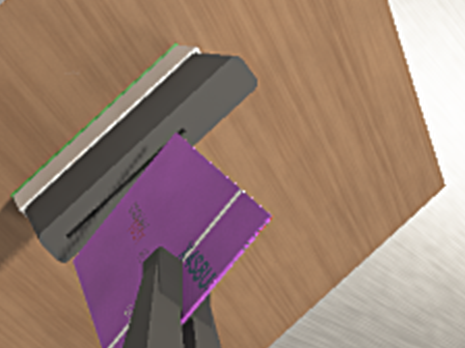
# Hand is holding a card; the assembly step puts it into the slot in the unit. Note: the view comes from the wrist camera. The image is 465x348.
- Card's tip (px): [124, 197]
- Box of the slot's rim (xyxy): [67, 130, 183, 237]
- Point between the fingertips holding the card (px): [176, 271]
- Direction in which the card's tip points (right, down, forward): [-0.24, -0.39, 0.89]
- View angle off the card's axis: 20°
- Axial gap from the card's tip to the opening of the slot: 13.6 mm
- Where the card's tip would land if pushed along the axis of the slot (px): [115, 189]
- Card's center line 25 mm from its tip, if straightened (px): [143, 215]
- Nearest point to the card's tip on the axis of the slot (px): [135, 191]
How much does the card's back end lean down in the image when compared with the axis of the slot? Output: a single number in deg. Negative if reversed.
5
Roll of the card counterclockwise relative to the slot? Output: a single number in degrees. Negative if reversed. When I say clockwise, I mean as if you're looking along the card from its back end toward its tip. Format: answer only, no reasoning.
11
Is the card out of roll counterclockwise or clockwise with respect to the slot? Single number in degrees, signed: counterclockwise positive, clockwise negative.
11
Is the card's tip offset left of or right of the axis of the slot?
Left
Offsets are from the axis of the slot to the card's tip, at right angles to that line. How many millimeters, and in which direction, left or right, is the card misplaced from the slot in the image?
3.7 mm, left
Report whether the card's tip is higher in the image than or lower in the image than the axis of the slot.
Lower
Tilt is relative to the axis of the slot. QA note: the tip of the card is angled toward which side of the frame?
Right
